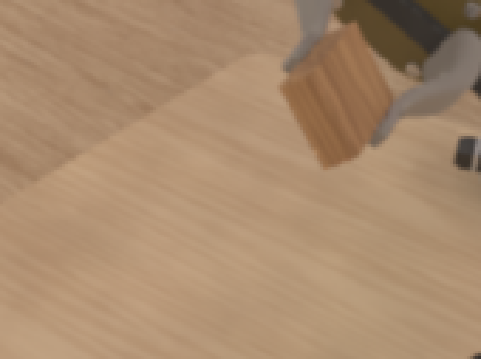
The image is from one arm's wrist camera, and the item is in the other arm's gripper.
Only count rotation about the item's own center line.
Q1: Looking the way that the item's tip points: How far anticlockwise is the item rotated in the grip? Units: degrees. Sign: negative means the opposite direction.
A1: +23
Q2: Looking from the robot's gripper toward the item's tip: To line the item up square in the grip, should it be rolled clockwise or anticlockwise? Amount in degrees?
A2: clockwise, 23°
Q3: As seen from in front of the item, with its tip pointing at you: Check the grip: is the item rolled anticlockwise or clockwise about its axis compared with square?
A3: clockwise
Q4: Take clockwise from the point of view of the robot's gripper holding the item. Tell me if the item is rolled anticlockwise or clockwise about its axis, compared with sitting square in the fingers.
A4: anticlockwise
